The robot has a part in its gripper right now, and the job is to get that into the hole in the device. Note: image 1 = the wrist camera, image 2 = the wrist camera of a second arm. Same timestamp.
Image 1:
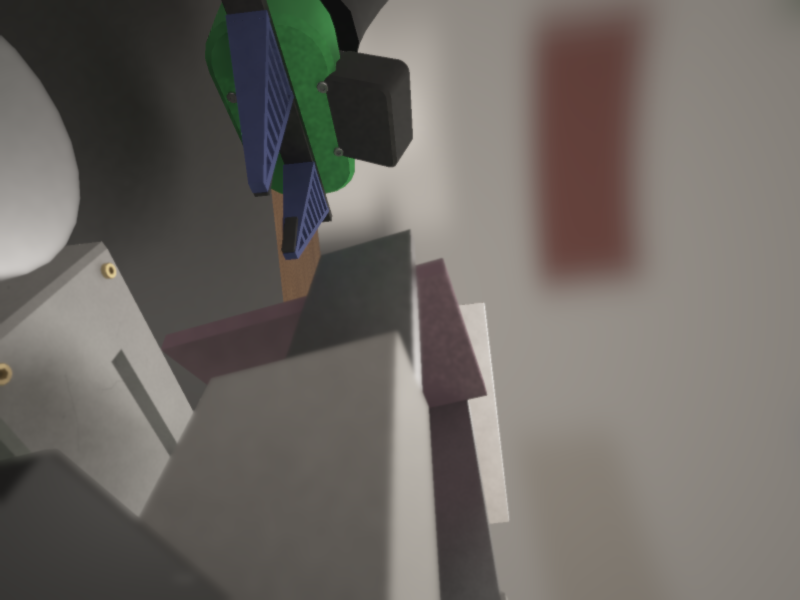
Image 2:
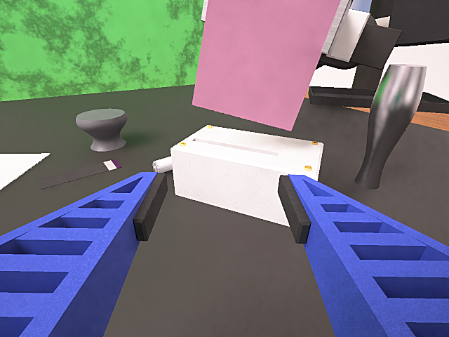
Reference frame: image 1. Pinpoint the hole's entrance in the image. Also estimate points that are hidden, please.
x=162, y=431
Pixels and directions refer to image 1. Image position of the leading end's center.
x=232, y=396
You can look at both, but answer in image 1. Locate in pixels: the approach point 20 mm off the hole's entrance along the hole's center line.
x=233, y=424
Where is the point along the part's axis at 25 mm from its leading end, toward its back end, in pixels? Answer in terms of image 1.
x=314, y=376
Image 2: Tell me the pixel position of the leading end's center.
x=241, y=117
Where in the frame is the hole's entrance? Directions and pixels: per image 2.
x=233, y=146
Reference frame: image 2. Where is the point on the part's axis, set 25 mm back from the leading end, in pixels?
x=254, y=69
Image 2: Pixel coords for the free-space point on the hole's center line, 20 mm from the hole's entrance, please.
x=234, y=114
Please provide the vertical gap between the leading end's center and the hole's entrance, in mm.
20.3
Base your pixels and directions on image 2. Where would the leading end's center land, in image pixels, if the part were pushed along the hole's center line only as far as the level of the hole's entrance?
x=240, y=150
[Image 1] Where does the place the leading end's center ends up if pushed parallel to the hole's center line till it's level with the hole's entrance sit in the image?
x=160, y=404
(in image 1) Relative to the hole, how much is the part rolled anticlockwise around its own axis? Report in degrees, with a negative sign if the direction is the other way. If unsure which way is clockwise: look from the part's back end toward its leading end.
+16
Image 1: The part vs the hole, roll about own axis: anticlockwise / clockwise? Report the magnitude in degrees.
16° anticlockwise
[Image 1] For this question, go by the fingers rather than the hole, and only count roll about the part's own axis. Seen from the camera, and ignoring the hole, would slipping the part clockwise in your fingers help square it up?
Yes
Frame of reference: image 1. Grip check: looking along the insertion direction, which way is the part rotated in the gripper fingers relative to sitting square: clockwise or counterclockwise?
Counterclockwise
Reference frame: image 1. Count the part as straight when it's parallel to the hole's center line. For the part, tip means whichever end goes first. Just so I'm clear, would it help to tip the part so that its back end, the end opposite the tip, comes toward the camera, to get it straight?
No
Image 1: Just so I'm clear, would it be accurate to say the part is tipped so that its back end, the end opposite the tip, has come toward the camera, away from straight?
Yes
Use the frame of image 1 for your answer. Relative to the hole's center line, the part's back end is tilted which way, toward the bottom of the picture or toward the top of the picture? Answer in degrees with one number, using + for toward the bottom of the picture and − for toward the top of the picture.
-6
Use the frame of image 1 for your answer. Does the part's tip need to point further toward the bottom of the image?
No
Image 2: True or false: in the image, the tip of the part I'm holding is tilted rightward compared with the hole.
False
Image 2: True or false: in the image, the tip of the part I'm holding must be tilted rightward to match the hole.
True
